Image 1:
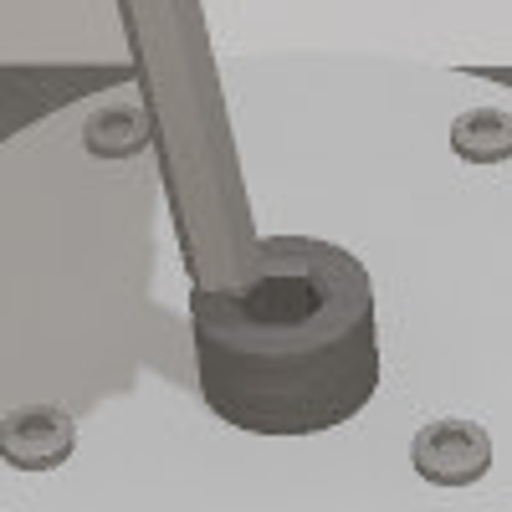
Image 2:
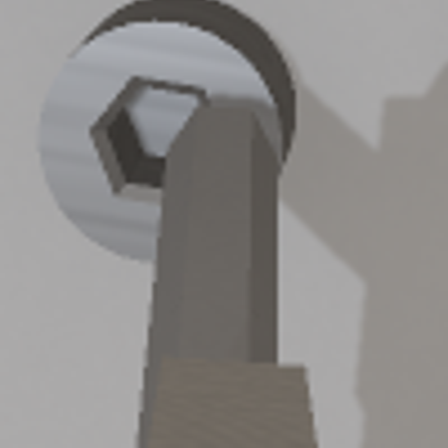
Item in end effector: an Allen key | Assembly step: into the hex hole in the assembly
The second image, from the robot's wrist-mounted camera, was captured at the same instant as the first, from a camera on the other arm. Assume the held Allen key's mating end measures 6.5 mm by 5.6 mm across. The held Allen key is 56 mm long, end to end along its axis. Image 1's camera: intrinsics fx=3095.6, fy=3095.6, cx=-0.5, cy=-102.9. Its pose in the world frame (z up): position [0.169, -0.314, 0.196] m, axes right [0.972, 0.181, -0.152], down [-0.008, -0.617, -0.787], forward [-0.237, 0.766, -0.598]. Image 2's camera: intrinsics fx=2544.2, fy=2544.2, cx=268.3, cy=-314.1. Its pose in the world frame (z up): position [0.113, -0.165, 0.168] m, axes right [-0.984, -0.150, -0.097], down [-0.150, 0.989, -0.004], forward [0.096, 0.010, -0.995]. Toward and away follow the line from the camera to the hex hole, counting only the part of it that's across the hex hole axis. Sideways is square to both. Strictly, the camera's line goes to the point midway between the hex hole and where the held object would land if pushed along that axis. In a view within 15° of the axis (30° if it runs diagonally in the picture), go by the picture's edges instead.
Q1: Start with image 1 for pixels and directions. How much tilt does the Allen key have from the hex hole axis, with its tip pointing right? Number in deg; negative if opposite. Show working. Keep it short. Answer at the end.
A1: Tip at (226,274)
20 mm back along its center line: (174,63)
If it were straight, that would be at (201,77)
The difference has a component of 25.4 px left
At about 12.76 px/mm, that's 25.4 / 12.76 = 2.0 mm
Its rear end leans asin(2.0 / 20) = 6° that way, so its tip points right
Answer: 6

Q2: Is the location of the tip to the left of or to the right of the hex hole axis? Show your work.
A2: Tip at (226,274), hex hole at (280,293)
Gap along the axis ≈ 2.8 mm
Pushed straight in, it lands at (229,300)
Its miss has a component of 51.2 px left
Scale that way ≈ 12.22 px/mm
Offset = 51.2 / 12.22 = 4.2 mm
Answer: Left

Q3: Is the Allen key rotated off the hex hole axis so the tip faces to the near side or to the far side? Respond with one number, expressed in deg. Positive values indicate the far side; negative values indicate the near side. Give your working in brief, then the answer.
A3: Tip at (226,274)
20 mm back along its center line: (174,63)
If it were straight, that would be at (201,77)
The difference has a component of 19.8 px to the far side
At about 7.51 px/mm, that's 19.8 / 7.51 = 2.6 mm
Its rear end leans asin(2.6 / 20) = 7° that way, so its tip points to the near side
Answer: -7
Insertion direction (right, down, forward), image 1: [0.14, 0.83, 0.53]
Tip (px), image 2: (222,149)
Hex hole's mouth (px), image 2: (159,142)
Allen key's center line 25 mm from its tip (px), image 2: (213,340)
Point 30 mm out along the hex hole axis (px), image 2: (67,298)
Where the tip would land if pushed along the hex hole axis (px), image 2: (227,137)

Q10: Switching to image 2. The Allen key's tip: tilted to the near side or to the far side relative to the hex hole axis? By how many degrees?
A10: Near side, 3°

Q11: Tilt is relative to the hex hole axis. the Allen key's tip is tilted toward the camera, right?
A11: yes
